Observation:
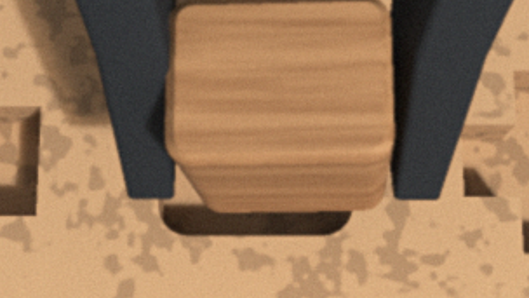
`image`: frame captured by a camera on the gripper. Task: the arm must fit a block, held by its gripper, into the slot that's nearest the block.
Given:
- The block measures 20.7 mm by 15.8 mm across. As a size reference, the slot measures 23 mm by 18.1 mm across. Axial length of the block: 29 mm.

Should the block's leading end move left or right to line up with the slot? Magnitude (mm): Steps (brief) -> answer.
Lower end at [292, 144], slot at [255, 160]
Gap along the axis ≈ 6.8 mm
Pushed straight in, it lands at [290, 156]
Its miss has a component of 35.0 px right
Scale that way ≈ 8.37 px/mm
Offset = 35.0 / 8.37 = 4.2 mm
=> 4.2 mm left
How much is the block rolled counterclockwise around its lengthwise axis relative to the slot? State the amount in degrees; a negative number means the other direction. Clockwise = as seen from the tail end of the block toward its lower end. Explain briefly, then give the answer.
Across its lower end, its midline runs from [210, 145] to [375, 142]
Matched to the slot, that would run from [210, 145] to [375, 142]
So it's rolled about 0°
=> 0
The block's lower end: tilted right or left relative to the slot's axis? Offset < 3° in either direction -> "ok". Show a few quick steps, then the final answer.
Lower end at [292, 144]
20 mm back along its center line: [283, 100]
If it were straight, that would be at [299, 100]
The difference has a component of 16.1 px left
At about 10.2 px/mm, that's 16.1 / 10.2 = 1.6 mm
Its tail end leans asin(1.6 / 20) = 5° that way, so its lower end points right
=> right
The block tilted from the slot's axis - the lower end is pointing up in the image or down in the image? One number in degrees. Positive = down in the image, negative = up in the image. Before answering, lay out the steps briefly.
Lower end at [292, 144]
20 mm back along its center line: [283, 100]
If it were straight, that would be at [299, 100]
The difference has a component of 0.0 px up in the image
At about 9.9 px/mm, that's 0.0 / 9.9 = 0.0 mm
Its tail end leans asin(0.0 / 20) = 0° that way
=> 0
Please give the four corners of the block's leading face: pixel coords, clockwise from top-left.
[210, 86], [374, 83], [377, 203], [209, 205]
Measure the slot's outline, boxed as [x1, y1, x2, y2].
[157, 87, 353, 235]
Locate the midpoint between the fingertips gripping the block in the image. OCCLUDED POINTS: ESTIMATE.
[281, 141]
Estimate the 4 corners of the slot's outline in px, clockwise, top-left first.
[160, 87], [350, 87], [353, 235], [157, 235]
